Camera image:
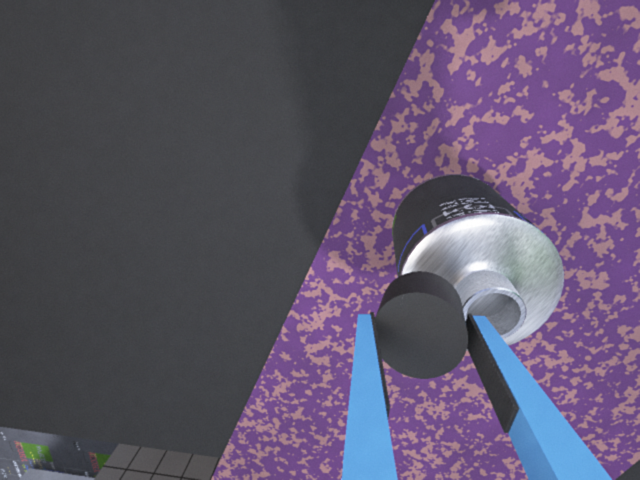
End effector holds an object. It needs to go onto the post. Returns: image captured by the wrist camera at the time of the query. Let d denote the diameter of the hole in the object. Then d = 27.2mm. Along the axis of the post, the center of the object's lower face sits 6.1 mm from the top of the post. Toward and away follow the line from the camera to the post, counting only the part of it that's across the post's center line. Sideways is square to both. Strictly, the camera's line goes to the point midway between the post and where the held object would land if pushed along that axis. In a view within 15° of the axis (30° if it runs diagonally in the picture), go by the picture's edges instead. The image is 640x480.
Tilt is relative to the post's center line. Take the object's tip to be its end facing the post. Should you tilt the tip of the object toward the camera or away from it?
toward
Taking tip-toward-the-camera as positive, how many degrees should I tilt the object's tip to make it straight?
13 degrees
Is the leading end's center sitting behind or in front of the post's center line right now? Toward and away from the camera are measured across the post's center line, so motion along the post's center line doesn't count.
In front
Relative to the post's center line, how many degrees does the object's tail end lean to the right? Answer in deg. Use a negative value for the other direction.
-4
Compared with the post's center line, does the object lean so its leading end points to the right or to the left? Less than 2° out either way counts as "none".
Right
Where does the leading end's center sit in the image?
(420, 308)
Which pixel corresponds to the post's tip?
(493, 315)
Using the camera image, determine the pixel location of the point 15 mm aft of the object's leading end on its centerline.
(419, 324)
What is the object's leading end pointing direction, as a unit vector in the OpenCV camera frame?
[0.27, -0.21, 0.94]
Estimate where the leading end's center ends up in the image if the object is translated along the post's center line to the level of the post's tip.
(419, 300)
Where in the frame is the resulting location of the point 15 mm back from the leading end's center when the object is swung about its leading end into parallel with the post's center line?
(425, 331)
